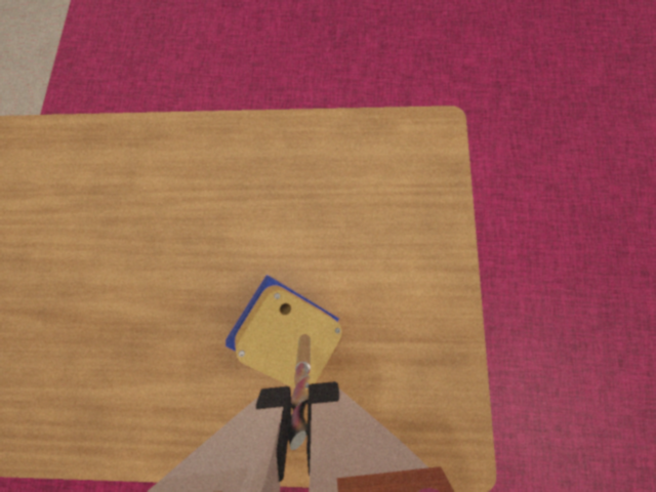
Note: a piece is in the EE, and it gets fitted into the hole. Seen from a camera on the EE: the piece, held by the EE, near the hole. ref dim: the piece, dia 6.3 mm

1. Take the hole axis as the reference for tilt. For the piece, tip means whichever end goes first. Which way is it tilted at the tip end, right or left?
right

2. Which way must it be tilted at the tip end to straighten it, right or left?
left

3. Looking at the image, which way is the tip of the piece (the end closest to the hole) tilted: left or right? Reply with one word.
right

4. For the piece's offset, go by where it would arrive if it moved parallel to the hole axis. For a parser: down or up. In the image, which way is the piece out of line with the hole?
down
